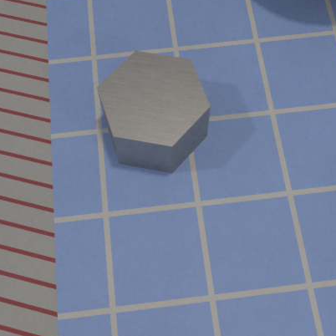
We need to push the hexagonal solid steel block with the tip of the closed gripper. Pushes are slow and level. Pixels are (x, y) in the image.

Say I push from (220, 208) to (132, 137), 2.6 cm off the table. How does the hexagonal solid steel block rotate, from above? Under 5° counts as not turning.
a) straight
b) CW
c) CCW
b
